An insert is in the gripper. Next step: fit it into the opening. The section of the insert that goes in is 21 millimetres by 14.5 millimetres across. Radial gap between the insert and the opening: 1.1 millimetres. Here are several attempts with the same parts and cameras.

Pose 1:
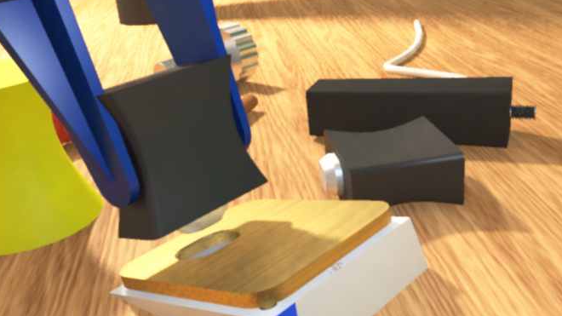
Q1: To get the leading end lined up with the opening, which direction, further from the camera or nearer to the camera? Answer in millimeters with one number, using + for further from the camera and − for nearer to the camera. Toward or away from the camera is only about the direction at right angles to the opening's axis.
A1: 0.0
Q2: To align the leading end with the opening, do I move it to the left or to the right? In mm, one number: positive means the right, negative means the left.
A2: 0.0
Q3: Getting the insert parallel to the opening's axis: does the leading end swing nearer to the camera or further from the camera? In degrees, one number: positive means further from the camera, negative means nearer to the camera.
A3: 0.0
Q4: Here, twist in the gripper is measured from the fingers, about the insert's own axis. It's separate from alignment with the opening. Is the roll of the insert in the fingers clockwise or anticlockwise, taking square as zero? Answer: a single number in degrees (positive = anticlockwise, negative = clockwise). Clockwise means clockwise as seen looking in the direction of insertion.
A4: 0.0
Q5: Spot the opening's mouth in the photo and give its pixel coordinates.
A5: (208, 243)

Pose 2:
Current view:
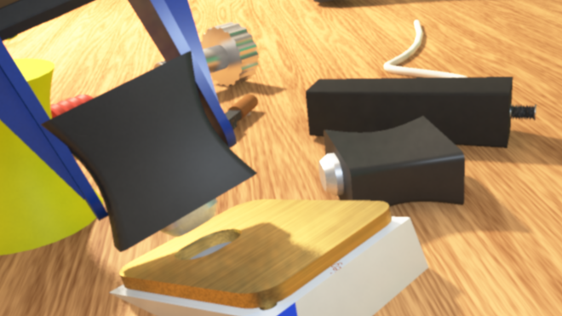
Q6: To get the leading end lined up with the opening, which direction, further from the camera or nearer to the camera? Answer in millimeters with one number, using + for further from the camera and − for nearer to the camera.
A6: -1.9
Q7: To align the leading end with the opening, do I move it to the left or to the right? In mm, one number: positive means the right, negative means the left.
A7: 2.3
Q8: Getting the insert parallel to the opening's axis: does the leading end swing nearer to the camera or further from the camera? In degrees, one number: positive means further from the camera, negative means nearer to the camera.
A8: 5.4
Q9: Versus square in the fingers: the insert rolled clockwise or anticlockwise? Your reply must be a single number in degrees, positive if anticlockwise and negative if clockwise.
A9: 0.0
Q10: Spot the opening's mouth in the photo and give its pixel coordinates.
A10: (208, 243)
